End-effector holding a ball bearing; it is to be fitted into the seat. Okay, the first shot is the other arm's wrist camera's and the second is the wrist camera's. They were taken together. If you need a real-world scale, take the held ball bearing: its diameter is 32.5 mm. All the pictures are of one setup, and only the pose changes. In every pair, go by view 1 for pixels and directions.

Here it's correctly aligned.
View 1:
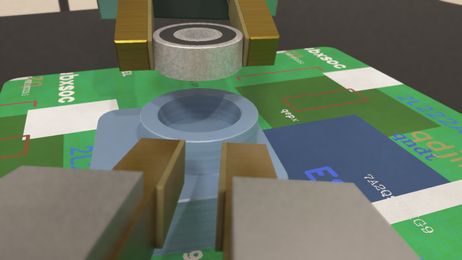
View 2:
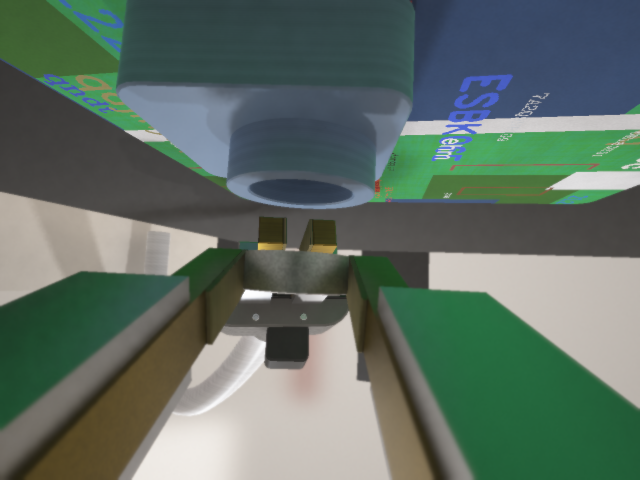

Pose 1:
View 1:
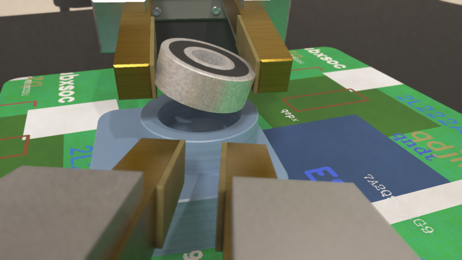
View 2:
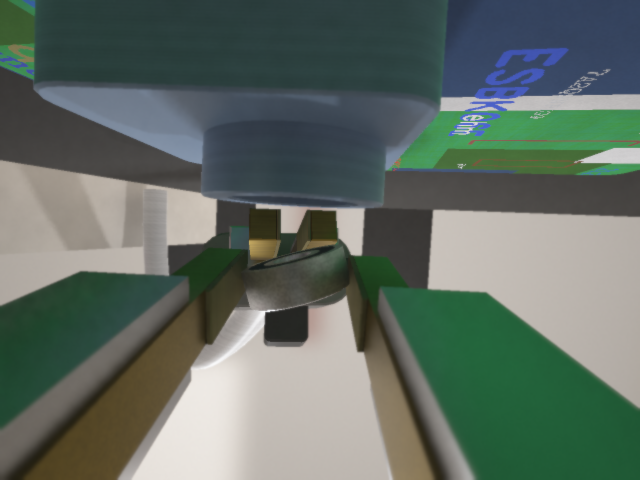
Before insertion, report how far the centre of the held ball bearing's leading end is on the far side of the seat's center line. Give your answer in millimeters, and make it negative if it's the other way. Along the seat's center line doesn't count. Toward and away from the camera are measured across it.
-15
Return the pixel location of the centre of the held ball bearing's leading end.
[200, 88]

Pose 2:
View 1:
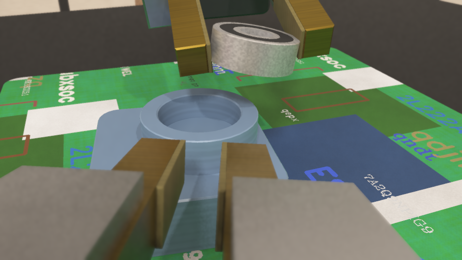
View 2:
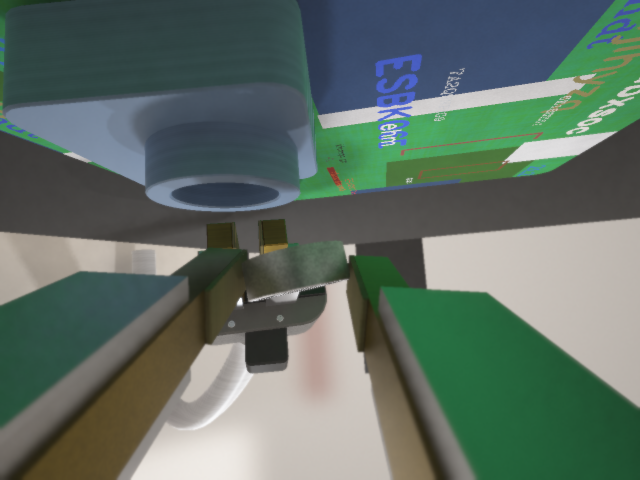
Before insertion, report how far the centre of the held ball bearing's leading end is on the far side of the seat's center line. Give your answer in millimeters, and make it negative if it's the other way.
2
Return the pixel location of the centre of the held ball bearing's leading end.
[250, 62]

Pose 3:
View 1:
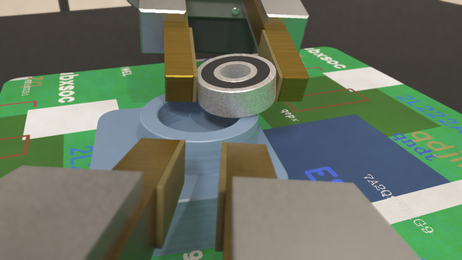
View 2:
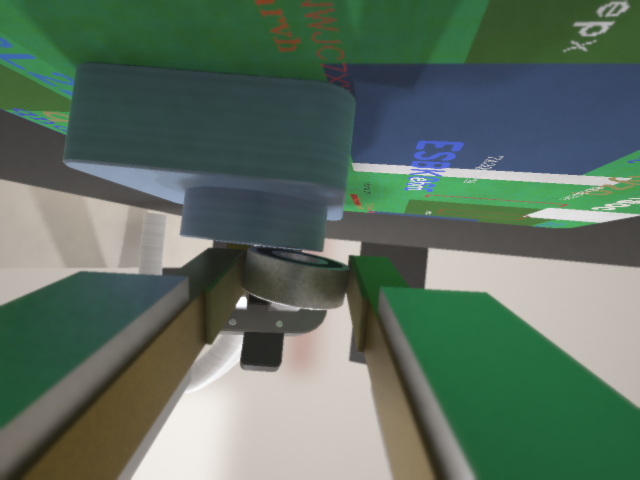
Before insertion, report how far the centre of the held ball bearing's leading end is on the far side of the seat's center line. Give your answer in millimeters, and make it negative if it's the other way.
10
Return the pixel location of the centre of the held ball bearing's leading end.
[236, 95]
